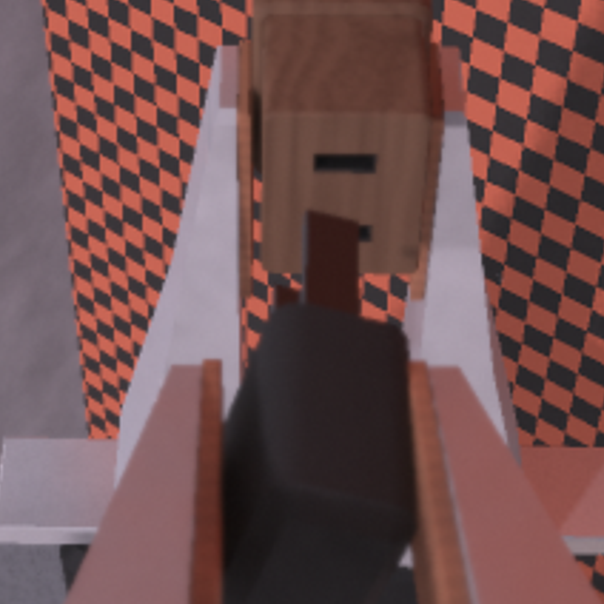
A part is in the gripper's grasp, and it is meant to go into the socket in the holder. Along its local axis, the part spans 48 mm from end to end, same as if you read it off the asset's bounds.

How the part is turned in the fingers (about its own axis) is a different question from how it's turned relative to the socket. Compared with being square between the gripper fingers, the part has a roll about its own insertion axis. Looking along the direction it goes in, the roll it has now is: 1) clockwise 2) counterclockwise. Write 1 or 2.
1
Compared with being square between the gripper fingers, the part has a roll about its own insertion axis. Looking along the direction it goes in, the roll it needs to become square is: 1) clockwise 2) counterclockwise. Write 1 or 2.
2
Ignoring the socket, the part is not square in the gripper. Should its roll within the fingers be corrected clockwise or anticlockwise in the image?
Anticlockwise
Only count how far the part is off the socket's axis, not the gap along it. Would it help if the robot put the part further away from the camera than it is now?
Yes
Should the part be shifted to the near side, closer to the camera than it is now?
No
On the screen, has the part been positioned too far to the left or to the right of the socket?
It has been positioned too far to the left.
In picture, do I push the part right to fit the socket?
Yes
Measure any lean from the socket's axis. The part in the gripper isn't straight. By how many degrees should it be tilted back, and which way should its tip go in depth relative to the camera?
3°, tip toward the camera
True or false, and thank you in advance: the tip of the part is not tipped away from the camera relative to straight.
False
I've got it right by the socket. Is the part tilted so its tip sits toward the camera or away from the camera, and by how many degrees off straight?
Tip away from the camera, 3°
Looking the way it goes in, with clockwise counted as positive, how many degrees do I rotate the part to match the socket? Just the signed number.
-16
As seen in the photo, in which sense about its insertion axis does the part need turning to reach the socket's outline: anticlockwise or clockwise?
anticlockwise
